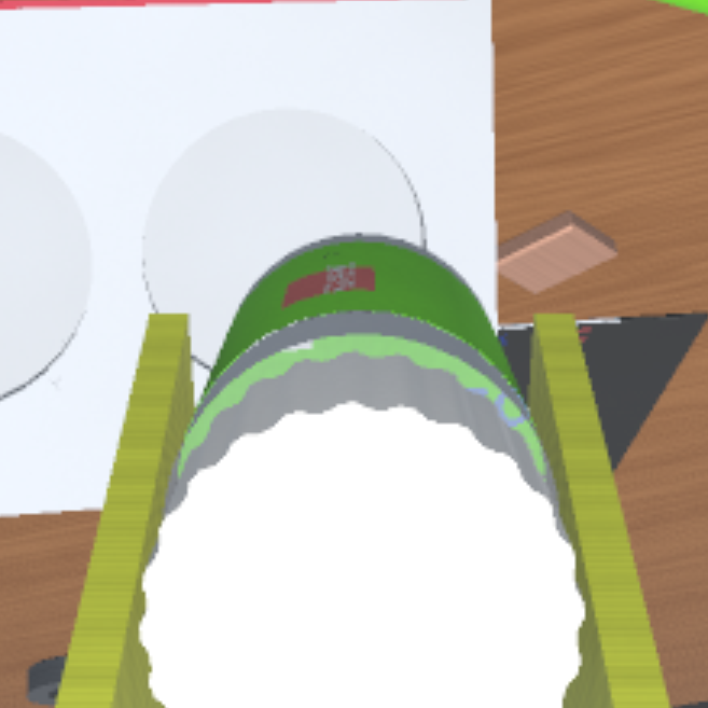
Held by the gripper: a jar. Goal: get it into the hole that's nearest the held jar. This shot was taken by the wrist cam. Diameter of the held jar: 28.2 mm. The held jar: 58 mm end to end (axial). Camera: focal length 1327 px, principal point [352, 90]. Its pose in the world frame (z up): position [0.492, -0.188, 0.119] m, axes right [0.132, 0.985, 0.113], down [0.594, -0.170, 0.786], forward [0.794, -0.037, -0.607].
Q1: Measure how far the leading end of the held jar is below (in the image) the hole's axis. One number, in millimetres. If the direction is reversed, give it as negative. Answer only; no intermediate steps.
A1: 8.0
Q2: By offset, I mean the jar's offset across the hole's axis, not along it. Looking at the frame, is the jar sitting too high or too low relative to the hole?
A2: Too low
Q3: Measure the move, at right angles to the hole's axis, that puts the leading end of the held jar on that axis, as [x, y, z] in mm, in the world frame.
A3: [-6.5, -4.2, -6.1]
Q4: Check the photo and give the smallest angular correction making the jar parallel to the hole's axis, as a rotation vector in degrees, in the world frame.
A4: [-5, 2, -6]
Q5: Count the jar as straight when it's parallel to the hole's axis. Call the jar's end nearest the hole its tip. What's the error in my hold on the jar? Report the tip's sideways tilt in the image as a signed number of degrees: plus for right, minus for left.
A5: 8°
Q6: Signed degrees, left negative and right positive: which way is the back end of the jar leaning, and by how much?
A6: -8°
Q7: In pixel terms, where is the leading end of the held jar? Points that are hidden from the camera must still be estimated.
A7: [361, 364]
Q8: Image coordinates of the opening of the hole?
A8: [286, 250]
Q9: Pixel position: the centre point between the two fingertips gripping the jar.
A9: [361, 421]
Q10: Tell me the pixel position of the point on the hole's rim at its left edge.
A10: [142, 254]
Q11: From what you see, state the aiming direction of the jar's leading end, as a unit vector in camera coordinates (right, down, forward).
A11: [0.01, -0.06, 1.00]
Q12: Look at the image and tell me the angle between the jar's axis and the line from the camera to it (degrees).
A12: 15°
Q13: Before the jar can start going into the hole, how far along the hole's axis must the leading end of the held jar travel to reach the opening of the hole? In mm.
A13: Hard to tell from nearly end-on: roughly 18 to 35 mm. A side view would help.
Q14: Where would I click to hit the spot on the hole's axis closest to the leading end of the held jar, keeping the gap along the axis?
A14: [306, 290]
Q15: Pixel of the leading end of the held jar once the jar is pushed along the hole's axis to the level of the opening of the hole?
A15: [333, 314]
